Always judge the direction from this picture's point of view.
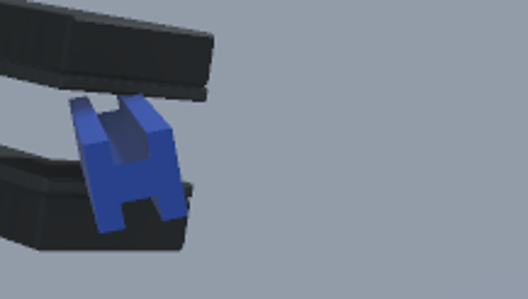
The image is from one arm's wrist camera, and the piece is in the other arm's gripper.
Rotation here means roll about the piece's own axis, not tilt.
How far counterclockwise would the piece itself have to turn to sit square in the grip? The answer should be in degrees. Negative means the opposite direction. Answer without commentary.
-19
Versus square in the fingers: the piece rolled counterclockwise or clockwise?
counterclockwise
